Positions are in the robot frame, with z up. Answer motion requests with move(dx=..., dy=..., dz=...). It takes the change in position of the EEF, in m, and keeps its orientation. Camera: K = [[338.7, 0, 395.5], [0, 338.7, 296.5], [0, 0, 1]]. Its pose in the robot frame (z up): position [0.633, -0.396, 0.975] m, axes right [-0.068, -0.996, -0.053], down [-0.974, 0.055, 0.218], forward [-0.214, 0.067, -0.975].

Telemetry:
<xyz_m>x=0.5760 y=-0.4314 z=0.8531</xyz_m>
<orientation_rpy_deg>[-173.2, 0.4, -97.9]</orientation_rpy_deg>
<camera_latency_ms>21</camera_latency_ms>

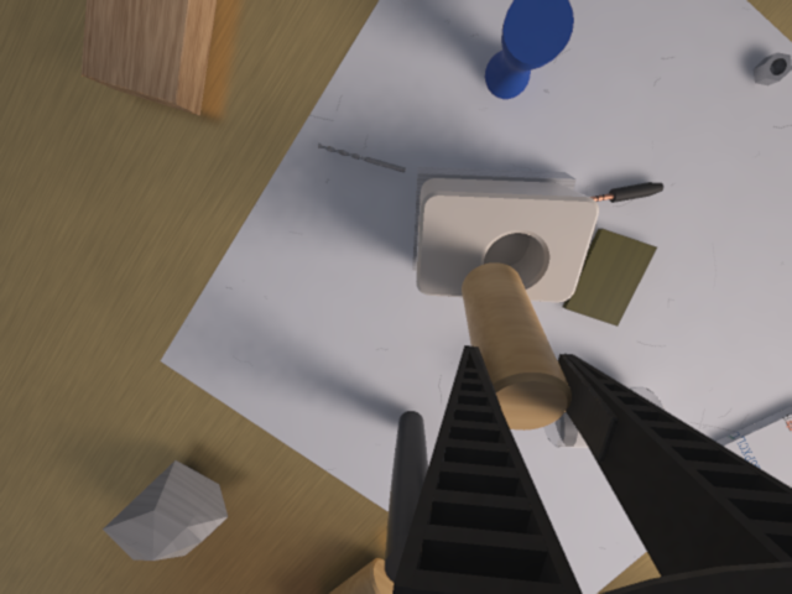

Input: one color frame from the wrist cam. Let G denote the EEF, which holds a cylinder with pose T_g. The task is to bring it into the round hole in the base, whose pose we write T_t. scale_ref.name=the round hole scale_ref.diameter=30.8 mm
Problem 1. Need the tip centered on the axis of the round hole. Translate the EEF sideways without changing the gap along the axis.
move(dx=0.0096, dy=-0.0127, dz=0.0030)
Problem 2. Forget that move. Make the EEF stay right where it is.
move(dx=0.0000, dy=0.0000, dz=0.0000)
